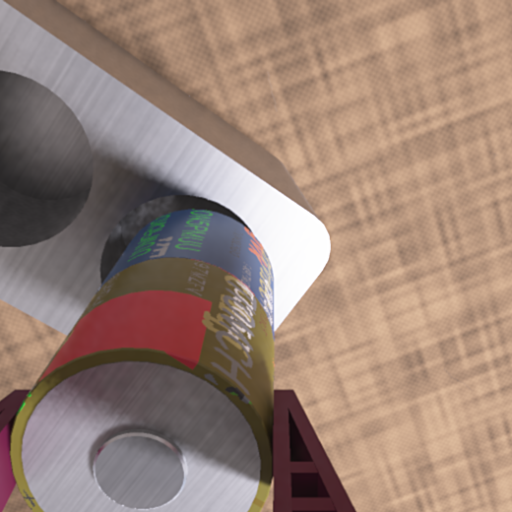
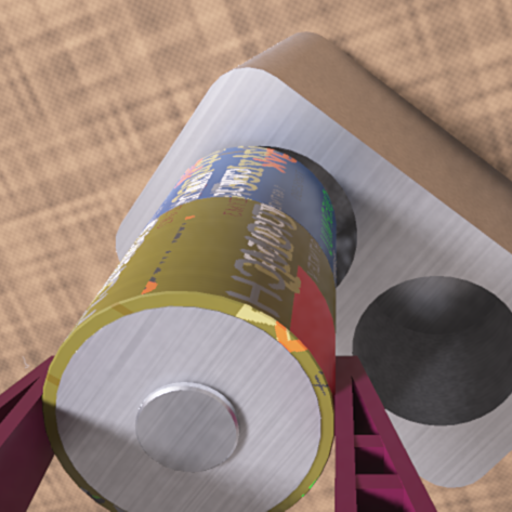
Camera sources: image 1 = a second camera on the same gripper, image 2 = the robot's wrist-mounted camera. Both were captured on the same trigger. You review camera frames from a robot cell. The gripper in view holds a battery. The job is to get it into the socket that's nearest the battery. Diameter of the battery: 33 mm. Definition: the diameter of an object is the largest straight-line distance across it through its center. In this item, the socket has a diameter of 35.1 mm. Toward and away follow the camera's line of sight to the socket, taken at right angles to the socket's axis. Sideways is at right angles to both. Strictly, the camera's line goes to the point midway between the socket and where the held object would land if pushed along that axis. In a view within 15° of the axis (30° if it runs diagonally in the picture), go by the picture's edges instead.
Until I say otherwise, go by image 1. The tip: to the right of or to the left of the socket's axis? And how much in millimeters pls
3 mm right
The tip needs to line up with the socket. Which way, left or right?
left
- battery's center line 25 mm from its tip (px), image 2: [233, 284]
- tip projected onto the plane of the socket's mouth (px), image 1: [197, 279]
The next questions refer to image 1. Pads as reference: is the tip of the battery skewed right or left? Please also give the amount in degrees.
0 degrees
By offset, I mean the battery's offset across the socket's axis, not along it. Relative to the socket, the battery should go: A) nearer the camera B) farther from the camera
A
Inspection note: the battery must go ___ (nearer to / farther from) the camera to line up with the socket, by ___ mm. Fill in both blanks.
Nearer to, 1 mm
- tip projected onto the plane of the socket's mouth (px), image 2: [253, 224]
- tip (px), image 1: [197, 283]
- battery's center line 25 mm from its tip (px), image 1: [181, 336]
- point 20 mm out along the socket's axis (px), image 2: [244, 275]
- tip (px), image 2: [251, 228]
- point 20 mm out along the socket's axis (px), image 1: [181, 312]
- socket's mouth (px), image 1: [183, 274]
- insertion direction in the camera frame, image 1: [-0.12, -0.35, 0.93]
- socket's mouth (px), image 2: [268, 232]
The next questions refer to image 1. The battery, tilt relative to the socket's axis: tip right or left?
right
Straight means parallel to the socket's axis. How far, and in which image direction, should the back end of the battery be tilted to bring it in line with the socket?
7° to the right
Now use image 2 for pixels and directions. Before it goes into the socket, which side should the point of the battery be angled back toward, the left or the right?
It should be angled back toward the right.
